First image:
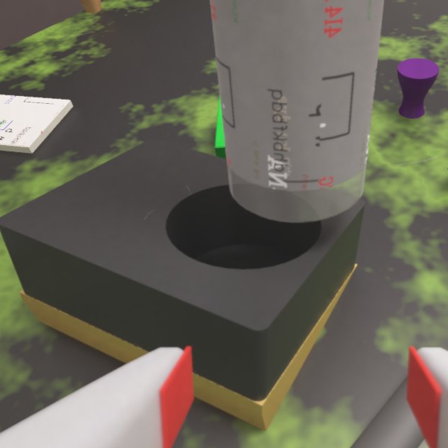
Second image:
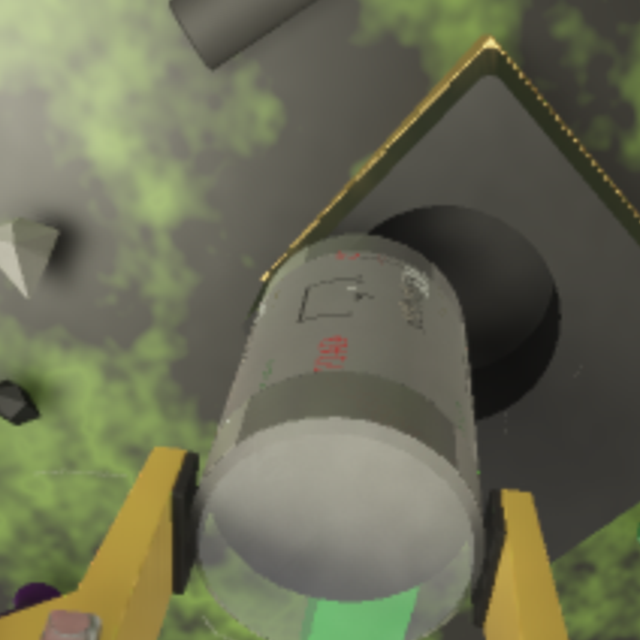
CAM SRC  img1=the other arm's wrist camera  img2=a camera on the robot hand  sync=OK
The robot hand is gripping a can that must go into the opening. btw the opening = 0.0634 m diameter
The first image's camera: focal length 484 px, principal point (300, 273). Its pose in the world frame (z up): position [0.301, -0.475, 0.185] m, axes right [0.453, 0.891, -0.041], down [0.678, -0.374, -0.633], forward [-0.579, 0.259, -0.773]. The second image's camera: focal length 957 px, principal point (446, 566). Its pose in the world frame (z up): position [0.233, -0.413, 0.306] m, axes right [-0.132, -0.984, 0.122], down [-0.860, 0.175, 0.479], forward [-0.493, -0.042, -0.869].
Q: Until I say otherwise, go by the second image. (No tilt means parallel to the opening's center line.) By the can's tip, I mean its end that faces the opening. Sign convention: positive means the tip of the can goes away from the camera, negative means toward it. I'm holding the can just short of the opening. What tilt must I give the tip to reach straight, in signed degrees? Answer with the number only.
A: -2

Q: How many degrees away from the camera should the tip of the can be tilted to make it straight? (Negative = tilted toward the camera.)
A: -2°

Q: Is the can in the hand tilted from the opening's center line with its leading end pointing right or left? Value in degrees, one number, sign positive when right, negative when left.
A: -3

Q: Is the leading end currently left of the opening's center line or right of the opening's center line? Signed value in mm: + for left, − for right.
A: 21.0

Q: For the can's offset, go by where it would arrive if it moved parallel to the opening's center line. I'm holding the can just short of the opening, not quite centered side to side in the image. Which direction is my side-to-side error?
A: Leftward.

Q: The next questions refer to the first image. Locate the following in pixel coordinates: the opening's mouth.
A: (244, 221)

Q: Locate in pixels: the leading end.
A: (296, 186)

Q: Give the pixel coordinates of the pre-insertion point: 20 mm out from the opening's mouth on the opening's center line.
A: (244, 177)

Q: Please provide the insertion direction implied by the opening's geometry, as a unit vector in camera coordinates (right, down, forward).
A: [-0.06, 0.78, 0.63]

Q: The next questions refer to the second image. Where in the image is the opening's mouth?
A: (444, 323)

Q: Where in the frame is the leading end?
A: (362, 334)

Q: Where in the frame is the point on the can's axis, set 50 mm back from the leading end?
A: (352, 427)

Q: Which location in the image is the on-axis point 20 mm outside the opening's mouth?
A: (441, 355)

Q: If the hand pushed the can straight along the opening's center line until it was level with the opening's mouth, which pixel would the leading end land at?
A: (368, 311)

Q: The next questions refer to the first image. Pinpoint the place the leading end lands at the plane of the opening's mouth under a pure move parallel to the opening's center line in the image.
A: (294, 218)

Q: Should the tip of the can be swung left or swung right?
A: It should be swung left.

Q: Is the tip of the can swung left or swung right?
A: It's swung right.
